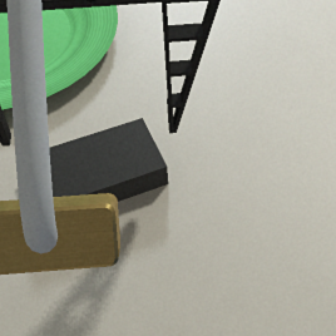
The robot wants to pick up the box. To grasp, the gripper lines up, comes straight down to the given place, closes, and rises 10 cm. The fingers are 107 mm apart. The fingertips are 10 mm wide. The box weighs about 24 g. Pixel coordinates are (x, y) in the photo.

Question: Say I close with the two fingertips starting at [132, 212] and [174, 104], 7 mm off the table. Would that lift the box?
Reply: No
